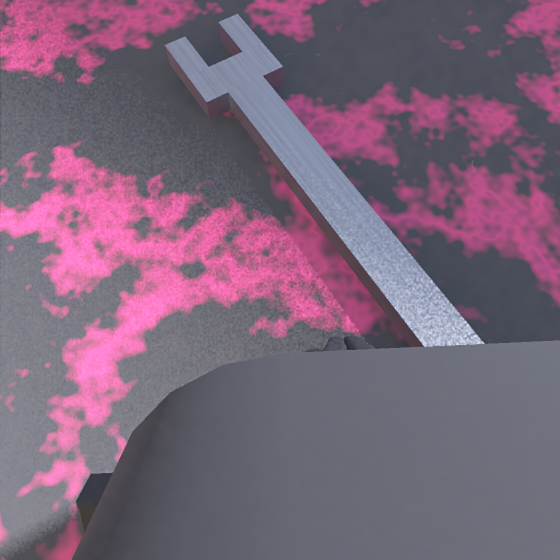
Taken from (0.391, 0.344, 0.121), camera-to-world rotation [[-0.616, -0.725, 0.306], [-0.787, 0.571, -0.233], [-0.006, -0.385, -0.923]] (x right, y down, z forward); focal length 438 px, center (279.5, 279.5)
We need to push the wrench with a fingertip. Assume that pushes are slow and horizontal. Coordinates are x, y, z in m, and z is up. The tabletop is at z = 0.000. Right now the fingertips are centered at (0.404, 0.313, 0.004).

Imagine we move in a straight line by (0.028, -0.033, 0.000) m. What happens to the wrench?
It slides, and turns counterclockwise by about 15° (seen from above).
